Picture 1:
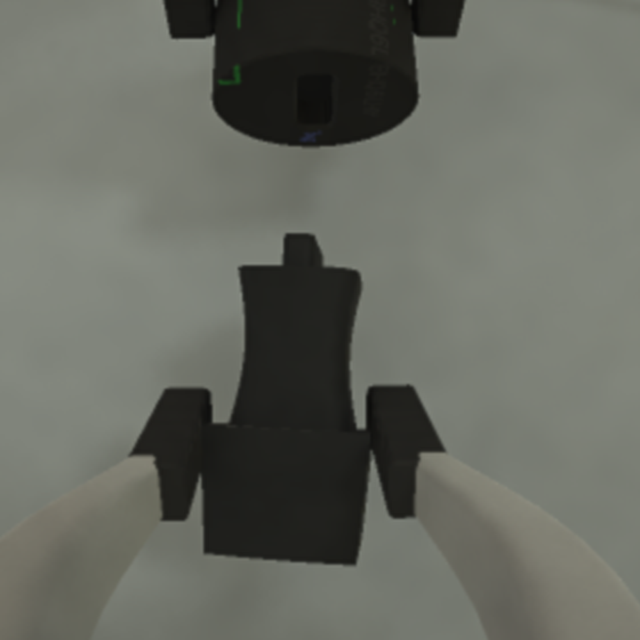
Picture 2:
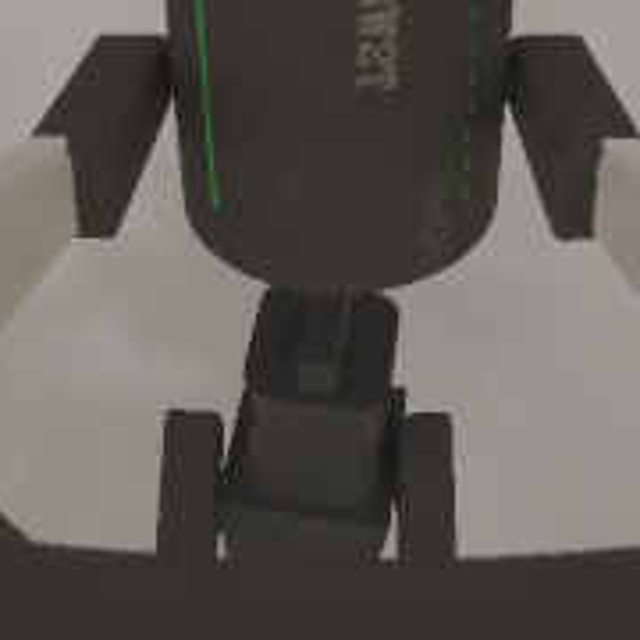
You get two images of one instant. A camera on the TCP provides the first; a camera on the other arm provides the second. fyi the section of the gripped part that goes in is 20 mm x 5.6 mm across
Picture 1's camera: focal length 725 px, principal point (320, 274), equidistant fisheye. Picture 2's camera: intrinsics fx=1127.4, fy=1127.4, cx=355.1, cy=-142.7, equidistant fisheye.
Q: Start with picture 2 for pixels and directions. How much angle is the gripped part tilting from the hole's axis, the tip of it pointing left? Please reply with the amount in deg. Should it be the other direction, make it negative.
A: -4
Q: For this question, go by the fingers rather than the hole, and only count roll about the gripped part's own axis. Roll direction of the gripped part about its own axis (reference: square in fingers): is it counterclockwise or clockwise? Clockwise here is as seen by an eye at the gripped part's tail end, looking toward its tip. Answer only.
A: Counterclockwise
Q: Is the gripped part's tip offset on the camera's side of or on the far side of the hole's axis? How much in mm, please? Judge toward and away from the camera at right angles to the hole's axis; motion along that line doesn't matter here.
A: Far side, 5 mm
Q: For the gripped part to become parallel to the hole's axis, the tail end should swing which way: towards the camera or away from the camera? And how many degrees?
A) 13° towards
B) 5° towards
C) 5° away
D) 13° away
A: B
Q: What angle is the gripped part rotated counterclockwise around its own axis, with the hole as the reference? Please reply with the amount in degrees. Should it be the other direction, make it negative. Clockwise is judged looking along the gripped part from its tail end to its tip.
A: 7
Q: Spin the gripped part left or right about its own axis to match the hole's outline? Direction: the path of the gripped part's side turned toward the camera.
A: Right
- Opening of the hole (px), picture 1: (315, 104)
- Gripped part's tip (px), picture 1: (304, 245)
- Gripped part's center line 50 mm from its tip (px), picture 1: (291, 514)
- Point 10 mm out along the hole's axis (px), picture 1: (316, 150)
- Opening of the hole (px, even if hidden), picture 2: (340, 192)
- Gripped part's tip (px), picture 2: (325, 315)
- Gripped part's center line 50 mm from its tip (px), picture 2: (311, 492)
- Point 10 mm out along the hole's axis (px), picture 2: (340, 249)
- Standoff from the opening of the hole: 27 mm
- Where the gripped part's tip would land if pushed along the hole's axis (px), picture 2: (322, 169)
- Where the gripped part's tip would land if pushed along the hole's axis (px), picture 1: (303, 115)
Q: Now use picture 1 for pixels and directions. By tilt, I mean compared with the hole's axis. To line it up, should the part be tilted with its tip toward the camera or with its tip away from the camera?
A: Tilt it 4° with its tip away from the camera.
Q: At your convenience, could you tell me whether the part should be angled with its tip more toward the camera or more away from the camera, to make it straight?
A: Away
